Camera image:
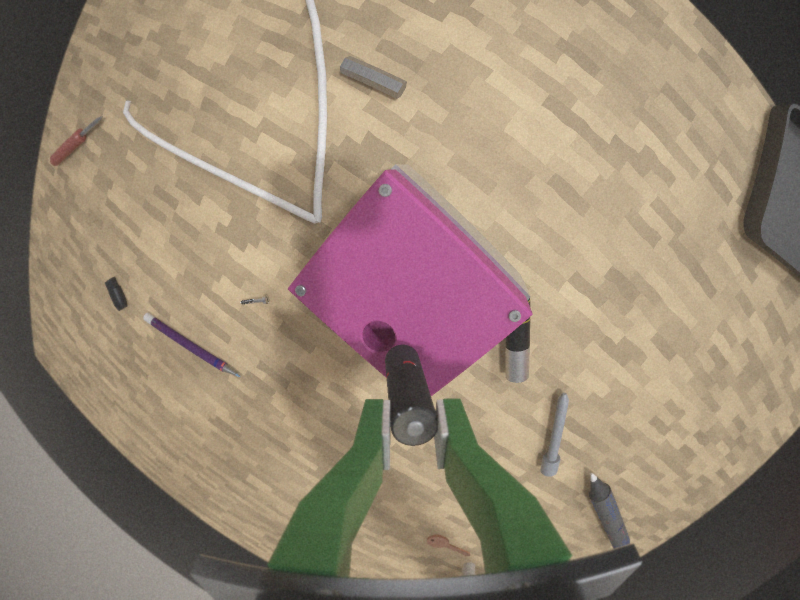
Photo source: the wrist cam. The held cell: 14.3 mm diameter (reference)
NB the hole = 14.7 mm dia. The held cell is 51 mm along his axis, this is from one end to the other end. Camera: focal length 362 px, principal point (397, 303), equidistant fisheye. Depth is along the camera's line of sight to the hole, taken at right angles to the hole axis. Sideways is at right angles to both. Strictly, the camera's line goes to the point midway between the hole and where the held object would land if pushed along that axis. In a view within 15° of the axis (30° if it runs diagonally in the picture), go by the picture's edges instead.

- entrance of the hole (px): (378, 337)
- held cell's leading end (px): (402, 360)
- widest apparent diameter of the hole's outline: 34 px
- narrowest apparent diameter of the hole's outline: 29 px
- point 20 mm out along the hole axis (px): (366, 361)
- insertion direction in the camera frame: [0.19, -0.36, 0.91]
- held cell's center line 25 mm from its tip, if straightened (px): (389, 394)
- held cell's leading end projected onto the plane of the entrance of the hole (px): (404, 354)

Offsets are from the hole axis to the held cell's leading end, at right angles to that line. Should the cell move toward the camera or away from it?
toward

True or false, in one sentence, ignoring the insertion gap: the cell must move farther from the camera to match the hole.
False, it must not move farther from the camera.

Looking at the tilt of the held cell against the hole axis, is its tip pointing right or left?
left

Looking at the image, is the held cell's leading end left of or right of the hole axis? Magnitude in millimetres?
12.9 mm right

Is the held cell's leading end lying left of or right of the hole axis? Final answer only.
right

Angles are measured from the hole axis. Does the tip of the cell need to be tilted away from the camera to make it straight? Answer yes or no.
no
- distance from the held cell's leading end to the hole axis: 13.2 mm
